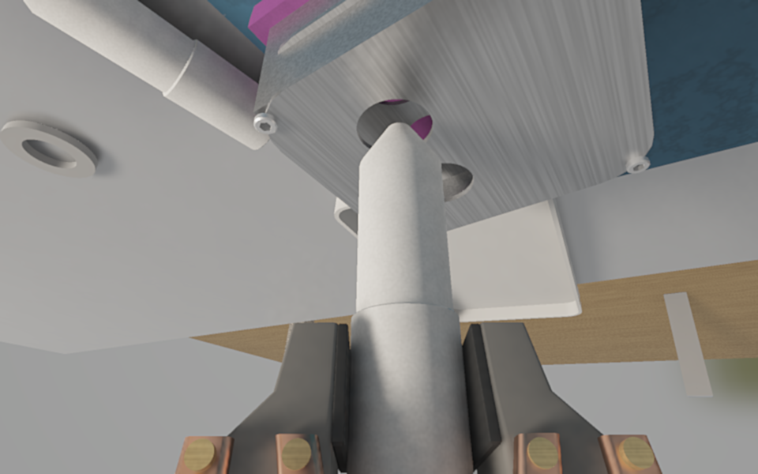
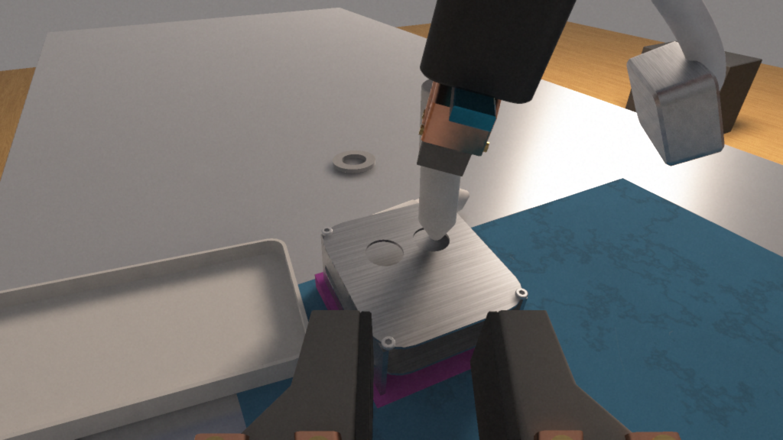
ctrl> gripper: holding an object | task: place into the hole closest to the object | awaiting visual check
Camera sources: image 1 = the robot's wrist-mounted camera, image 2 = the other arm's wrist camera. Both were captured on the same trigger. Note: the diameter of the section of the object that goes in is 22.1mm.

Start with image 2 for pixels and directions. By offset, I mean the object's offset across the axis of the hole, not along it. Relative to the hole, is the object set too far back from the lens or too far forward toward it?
Too far forward toward the lens, 0.9 mm.
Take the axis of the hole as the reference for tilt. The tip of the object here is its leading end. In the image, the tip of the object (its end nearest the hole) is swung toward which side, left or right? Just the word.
right
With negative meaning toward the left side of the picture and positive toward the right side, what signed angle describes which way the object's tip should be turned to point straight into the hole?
-3°
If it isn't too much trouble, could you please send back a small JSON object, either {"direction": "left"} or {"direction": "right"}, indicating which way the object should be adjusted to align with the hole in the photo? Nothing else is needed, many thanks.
{"direction": "left"}
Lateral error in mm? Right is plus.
2.6 mm
